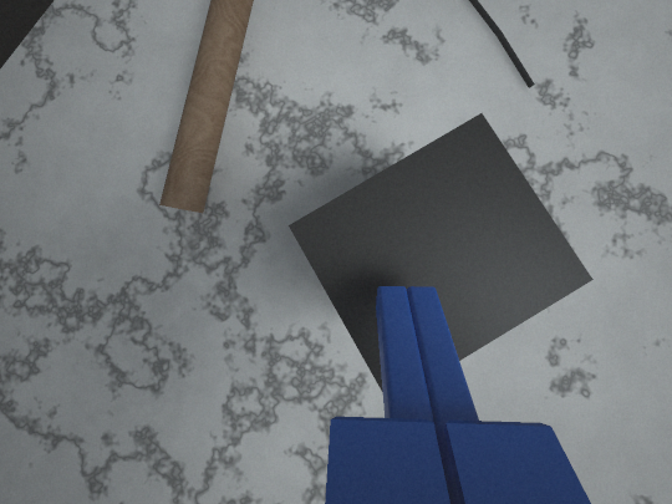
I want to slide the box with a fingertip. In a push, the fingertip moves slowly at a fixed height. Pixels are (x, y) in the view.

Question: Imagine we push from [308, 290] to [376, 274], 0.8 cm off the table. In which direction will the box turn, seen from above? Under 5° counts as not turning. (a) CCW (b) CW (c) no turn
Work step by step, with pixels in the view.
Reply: In the view, it goes mostly right.
The center of mass is at [409, 248]. Projected to the push's height, it's at [397, 246].
The push's line passes below the center of mass.
Pushing right, below the center of mass, turns it counterclockwise.
Answer: a
